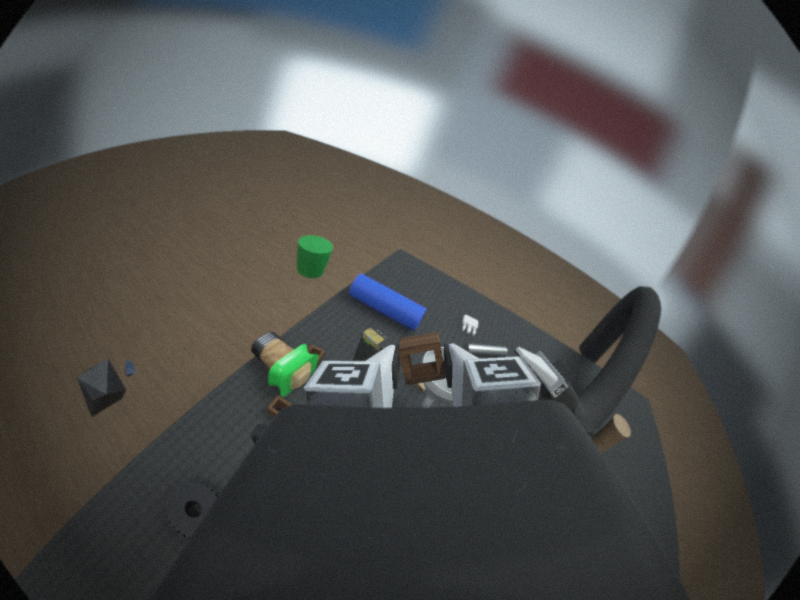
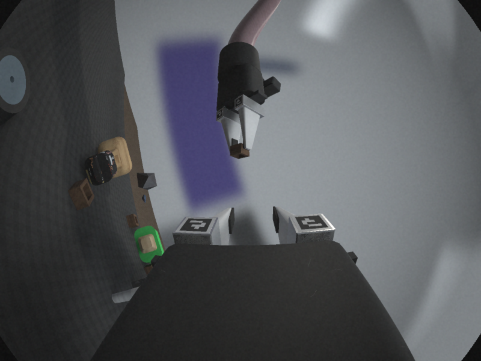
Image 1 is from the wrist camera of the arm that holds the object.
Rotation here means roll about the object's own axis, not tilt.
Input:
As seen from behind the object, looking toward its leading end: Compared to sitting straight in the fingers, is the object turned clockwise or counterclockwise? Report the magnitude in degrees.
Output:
9° counterclockwise
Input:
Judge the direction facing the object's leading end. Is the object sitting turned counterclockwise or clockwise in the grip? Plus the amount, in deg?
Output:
9° clockwise
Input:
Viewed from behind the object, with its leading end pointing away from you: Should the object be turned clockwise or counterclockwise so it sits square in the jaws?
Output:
Clockwise
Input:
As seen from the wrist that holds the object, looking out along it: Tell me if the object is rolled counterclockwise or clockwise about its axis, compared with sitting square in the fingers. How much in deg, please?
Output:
9° counterclockwise
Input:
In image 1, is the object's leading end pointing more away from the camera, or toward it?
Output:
Away
